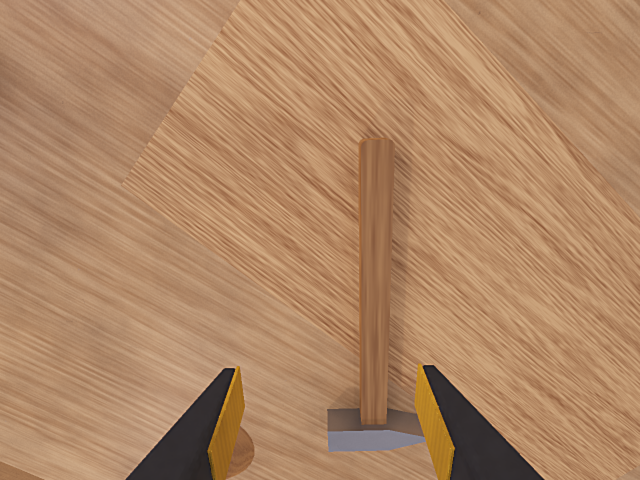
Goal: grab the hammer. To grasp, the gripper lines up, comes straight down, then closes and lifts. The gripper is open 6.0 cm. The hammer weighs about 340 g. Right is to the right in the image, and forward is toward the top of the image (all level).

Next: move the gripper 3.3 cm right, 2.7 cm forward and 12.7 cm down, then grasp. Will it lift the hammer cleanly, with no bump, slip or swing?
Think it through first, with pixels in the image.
Open fingertips: (331, 213) and (421, 211)
Their height above the table: 1.2 cm
Way in: clear.
The fingers overlap it by 0.5 cm from their tips.
Width at the pads: 2.0 cm
Once gripped, the pads press on it head-on.
Weight: about 340 g
Center of mass: (369, 412), 17.7 cm horizontally from the middle of where it's gripped
That's more twist than the pads can resist.
Answer: No.

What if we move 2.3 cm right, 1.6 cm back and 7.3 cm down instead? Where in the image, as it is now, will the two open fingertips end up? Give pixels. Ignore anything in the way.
(315, 312) and (421, 310)

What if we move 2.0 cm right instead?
(299, 387) and (473, 384)

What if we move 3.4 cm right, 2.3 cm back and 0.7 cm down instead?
(337, 420) and (492, 418)

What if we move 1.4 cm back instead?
(245, 417) and (412, 415)
